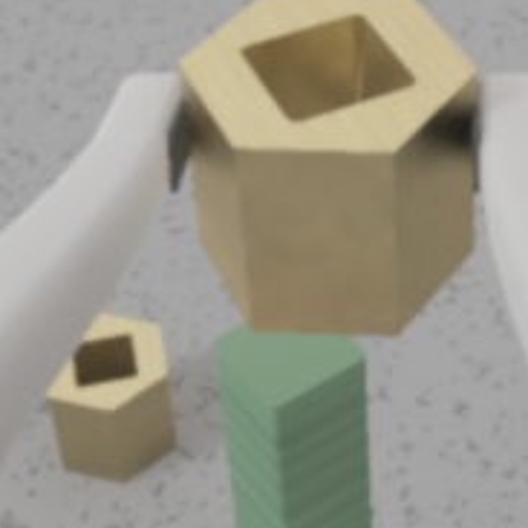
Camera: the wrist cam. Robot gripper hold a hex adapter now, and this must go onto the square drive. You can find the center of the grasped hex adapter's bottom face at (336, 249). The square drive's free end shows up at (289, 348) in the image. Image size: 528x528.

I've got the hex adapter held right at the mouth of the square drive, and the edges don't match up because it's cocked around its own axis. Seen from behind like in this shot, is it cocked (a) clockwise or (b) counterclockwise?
a

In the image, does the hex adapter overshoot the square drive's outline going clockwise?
Yes.

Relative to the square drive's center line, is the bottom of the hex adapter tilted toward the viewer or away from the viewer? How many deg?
0°

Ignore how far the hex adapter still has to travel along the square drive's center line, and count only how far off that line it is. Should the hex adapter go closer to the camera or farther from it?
Farther

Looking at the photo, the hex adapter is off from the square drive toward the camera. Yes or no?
Yes

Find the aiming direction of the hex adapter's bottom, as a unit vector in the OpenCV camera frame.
[0.00, 0.80, 0.60]

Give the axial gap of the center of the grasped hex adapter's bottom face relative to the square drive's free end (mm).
19.2 mm
